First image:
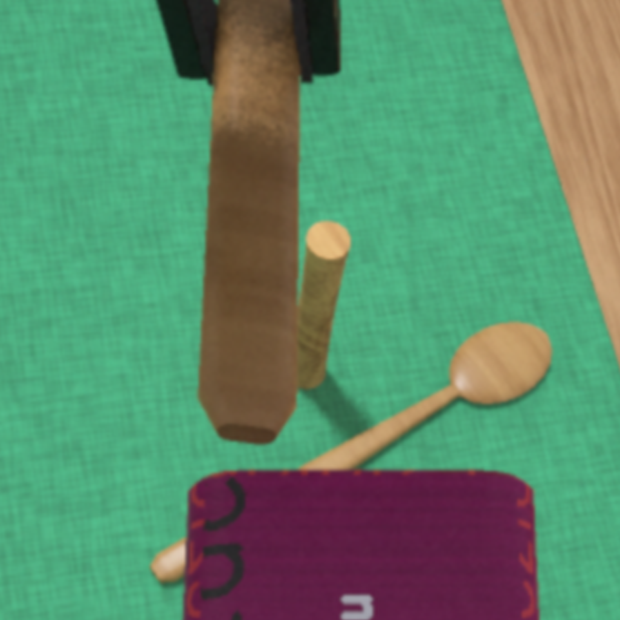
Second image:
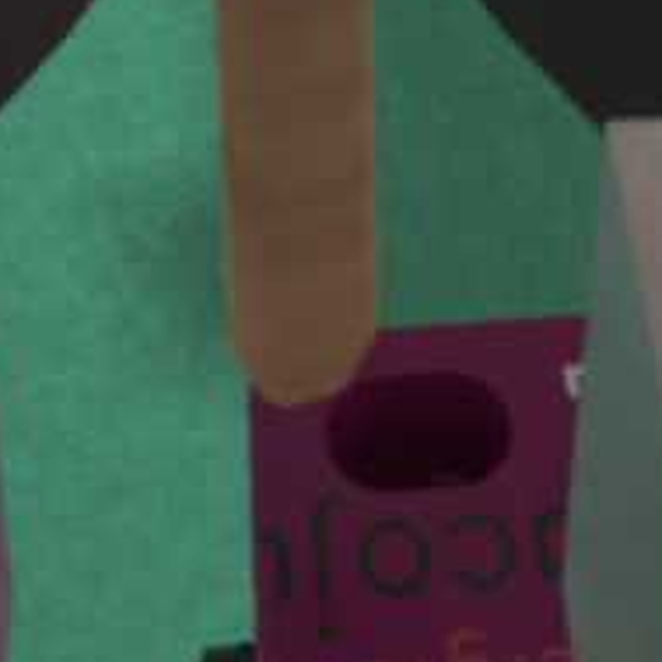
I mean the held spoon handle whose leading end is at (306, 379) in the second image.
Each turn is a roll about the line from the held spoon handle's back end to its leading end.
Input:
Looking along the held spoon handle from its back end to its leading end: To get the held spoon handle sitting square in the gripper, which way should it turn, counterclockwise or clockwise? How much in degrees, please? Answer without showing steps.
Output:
Clockwise, 18°
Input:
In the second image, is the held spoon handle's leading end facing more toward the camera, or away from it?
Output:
Away
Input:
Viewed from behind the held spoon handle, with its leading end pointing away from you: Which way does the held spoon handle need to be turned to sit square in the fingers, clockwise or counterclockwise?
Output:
Clockwise
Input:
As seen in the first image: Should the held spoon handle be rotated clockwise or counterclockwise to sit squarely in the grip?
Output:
Counterclockwise
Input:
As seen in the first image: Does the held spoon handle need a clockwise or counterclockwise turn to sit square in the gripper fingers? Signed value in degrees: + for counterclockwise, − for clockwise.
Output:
+18
